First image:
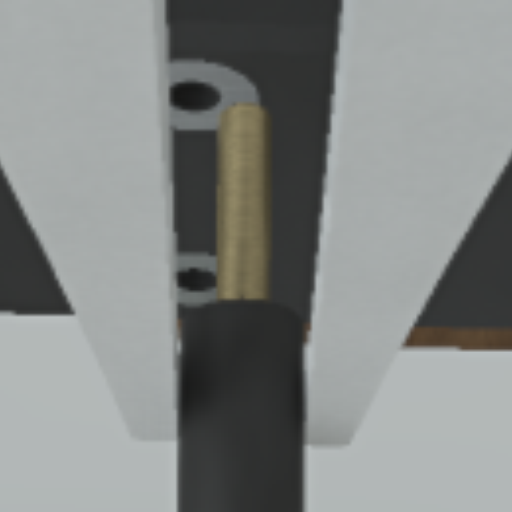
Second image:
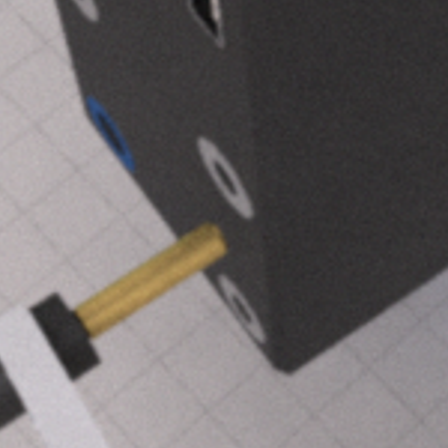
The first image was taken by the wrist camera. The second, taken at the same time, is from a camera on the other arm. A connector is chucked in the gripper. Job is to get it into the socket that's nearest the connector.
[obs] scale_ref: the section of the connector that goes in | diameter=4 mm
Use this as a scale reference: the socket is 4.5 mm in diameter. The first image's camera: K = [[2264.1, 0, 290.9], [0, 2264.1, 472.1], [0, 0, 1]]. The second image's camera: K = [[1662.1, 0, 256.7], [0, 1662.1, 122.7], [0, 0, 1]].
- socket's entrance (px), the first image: x=192, y=96
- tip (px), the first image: x=245, y=111
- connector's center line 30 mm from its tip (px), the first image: x=241, y=479
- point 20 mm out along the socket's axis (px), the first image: x=183, y=328
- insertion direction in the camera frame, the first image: [0.02, -0.92, 0.38]
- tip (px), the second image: x=220, y=235
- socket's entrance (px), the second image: x=225, y=177
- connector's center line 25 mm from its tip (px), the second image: x=21, y=364
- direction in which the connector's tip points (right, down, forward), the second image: [0.82, -0.52, 0.23]
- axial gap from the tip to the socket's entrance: 3.4 mm
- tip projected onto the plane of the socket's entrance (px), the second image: x=246, y=218
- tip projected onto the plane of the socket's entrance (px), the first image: x=246, y=73
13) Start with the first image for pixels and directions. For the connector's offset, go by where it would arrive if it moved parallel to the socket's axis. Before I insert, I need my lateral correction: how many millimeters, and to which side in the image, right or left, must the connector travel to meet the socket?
4.0 mm, left
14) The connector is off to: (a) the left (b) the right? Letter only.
b
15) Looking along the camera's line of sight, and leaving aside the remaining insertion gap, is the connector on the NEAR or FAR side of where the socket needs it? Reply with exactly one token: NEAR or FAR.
NEAR
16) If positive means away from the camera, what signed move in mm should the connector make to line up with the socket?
+3.6 mm
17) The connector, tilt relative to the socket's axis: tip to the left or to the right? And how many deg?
left, 1.0°
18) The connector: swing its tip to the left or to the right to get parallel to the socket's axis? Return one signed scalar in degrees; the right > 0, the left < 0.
1.0
